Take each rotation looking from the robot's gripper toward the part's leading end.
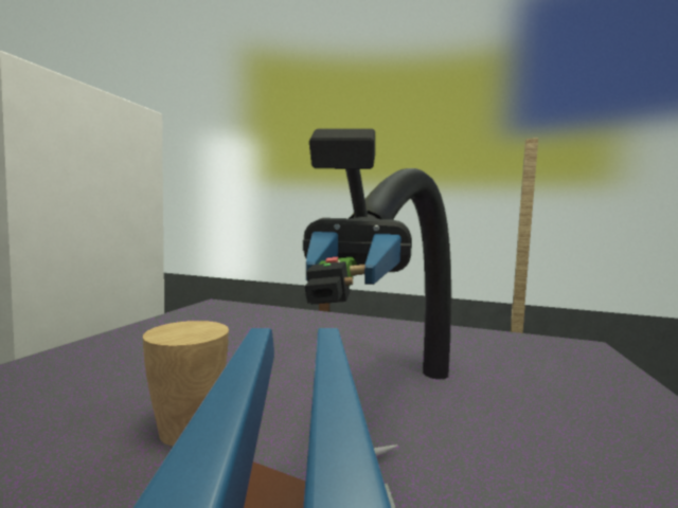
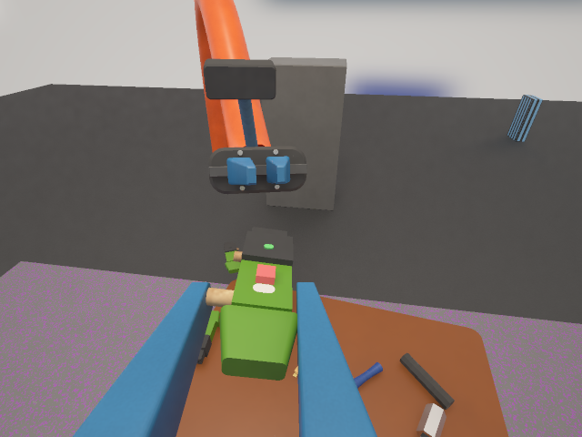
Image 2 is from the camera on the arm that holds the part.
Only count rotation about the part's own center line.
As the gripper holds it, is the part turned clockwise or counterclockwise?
Clockwise

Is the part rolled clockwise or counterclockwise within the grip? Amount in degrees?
Clockwise, 9 deg
